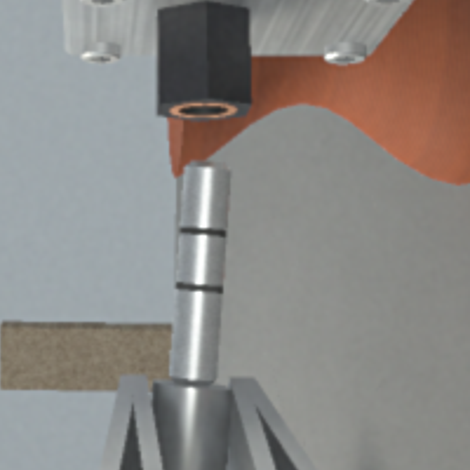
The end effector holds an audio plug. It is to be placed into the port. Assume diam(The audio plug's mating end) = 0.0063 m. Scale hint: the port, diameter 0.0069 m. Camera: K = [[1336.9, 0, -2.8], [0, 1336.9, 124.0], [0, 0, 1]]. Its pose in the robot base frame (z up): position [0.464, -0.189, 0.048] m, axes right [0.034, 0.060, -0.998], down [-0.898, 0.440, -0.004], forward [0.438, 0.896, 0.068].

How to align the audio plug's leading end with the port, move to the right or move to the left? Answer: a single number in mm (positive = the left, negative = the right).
0.6
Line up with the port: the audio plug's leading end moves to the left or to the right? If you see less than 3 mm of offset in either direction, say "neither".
neither
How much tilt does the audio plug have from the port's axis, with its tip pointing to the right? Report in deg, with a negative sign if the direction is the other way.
5
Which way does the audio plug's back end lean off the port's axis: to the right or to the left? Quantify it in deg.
5 degrees left
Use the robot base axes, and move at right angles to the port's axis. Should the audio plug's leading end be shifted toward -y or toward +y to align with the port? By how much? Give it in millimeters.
0.0 mm
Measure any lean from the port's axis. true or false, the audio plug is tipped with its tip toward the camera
true
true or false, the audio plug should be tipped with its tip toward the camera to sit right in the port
false
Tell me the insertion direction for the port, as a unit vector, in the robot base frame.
[0.97, -0.24, 0.00]
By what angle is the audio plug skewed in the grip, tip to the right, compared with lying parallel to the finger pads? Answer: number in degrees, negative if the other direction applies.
4
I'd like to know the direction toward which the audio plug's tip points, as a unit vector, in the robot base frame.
[0.93, -0.35, -0.08]
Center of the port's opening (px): (203, 110)
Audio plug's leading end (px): (208, 162)
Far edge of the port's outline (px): (203, 115)
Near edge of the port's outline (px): (203, 104)
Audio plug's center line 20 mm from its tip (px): (197, 309)
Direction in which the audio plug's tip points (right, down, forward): [0.09, -0.99, 0.09]
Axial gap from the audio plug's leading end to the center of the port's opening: 7.3 mm
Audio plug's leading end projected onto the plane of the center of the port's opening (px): (207, 110)
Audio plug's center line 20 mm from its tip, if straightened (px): (210, 310)
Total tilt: 8 degrees
